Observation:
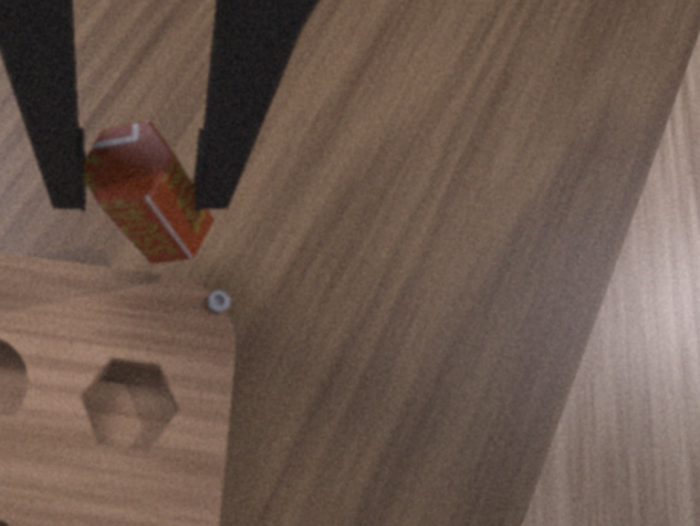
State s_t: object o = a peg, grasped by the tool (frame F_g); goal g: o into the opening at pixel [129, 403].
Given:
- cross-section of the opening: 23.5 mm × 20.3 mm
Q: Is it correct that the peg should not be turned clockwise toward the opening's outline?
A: No
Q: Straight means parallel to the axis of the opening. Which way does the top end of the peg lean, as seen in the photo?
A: Left
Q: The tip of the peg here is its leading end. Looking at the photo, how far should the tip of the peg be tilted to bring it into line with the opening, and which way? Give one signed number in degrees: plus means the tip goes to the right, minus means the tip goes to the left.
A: -19°
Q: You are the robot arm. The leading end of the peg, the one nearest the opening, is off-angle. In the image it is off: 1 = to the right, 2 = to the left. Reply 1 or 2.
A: 1
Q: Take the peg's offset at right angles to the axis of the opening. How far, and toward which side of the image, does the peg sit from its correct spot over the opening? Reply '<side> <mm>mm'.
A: right 6.3mm
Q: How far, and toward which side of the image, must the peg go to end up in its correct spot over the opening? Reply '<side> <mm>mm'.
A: left 6.3mm
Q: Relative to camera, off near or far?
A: Far
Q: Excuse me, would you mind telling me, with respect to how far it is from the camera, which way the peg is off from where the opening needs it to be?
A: Too far from the camera
